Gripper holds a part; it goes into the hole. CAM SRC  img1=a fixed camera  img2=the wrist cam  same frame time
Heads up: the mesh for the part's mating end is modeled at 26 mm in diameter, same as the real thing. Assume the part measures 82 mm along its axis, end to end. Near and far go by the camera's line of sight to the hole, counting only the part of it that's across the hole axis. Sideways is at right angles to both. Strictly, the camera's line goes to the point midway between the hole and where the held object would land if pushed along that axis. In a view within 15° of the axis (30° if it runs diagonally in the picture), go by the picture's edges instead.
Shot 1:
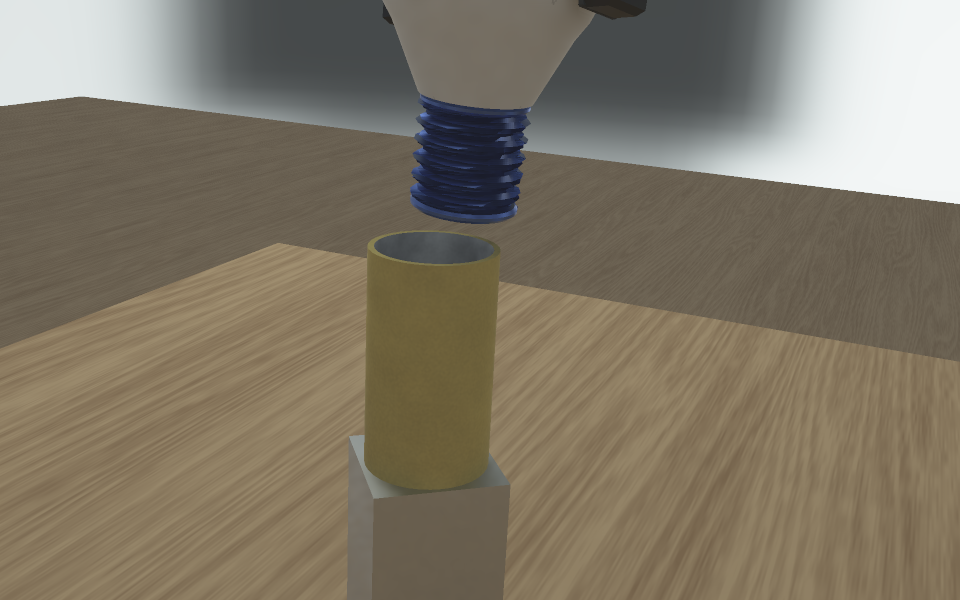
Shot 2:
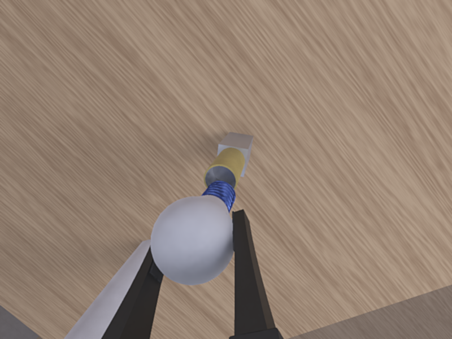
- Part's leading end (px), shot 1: (463, 208)
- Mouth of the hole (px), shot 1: (434, 247)
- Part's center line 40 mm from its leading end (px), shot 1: (483, 32)
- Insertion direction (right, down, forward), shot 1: [-0.05, 0.95, 0.31]
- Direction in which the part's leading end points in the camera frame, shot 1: [-0.12, 0.92, 0.36]
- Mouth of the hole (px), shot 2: (220, 180)
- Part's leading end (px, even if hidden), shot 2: (221, 193)
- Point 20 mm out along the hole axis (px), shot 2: (214, 190)
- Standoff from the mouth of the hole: 8.1 mm
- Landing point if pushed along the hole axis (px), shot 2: (223, 189)
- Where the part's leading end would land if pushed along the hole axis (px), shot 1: (461, 241)

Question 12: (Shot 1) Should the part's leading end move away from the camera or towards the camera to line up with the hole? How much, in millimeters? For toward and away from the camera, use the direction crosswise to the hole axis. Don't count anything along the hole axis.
Towards, 5.9 mm

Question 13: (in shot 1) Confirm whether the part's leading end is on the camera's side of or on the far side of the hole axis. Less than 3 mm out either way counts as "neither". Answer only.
Far side

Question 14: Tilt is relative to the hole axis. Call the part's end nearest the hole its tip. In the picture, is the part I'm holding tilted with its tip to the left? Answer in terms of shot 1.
Yes

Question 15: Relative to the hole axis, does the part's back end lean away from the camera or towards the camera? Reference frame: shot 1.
Towards

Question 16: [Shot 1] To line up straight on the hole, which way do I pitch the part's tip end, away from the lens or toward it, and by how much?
Toward the lens, 3°

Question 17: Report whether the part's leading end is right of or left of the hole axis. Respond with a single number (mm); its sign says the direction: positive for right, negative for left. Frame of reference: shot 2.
6.1

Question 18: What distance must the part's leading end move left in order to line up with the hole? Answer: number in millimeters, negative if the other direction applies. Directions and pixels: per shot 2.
6.1
